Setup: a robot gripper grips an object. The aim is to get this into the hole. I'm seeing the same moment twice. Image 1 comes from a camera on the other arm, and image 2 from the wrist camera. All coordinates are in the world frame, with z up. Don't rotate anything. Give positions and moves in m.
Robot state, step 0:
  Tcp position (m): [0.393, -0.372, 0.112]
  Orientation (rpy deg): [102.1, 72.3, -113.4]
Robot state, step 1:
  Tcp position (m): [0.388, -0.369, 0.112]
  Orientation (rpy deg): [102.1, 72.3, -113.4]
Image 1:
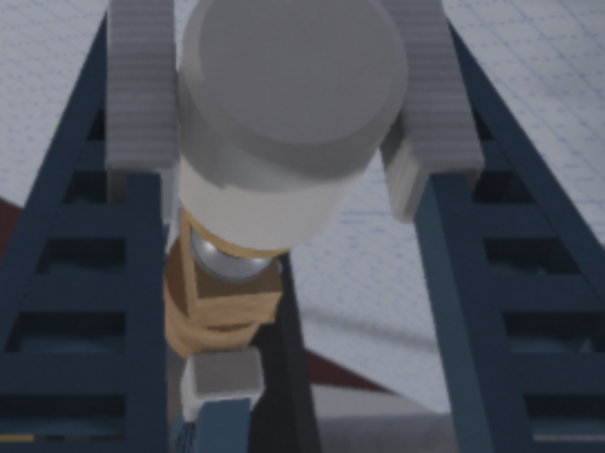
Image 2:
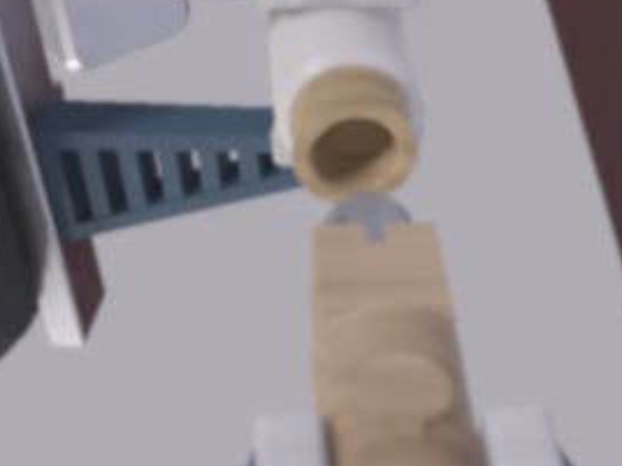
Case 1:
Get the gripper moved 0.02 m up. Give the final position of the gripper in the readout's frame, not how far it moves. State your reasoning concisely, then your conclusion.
Now at [0.388, -0.369, 0.112]
Move by [0.000, 0.000, 0.020]
x: 0.388 + 0.000 = 0.388
y: -0.369 + 0.000 = -0.369
z: 0.112 + 0.020 = 0.132
So: [0.388, -0.369, 0.132]
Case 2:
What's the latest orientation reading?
[102.1, 72.3, -113.4]
